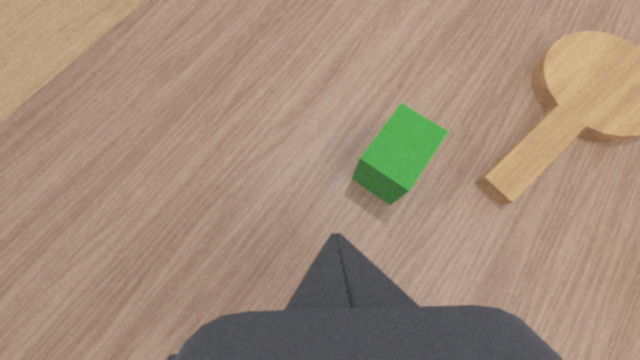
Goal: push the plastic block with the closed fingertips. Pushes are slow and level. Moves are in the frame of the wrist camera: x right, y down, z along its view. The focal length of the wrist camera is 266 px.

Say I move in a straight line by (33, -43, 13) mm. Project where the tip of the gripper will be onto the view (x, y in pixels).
(383, 173)

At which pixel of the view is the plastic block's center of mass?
(394, 157)

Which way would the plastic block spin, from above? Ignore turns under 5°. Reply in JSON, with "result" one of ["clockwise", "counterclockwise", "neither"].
{"result": "neither"}

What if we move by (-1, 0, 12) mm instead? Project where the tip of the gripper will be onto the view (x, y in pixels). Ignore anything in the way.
(332, 238)

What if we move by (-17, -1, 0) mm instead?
(308, 241)

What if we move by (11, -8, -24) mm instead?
(359, 238)

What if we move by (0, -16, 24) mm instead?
(333, 212)

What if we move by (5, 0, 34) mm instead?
(340, 232)
